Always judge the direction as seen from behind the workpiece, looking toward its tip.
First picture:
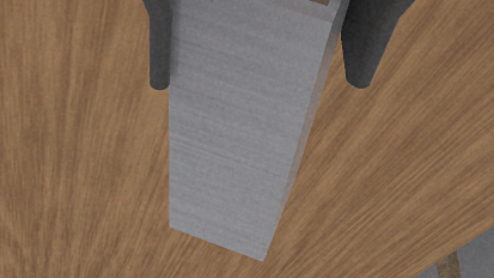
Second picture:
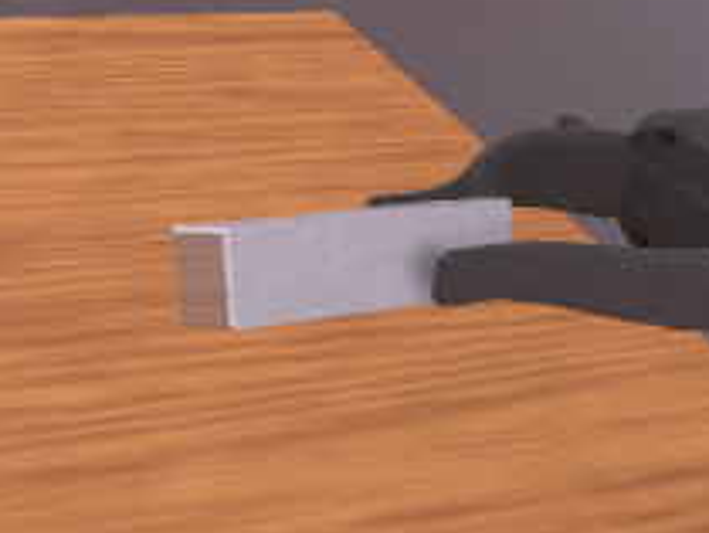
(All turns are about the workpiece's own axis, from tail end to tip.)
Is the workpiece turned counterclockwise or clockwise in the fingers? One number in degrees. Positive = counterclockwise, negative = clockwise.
-23
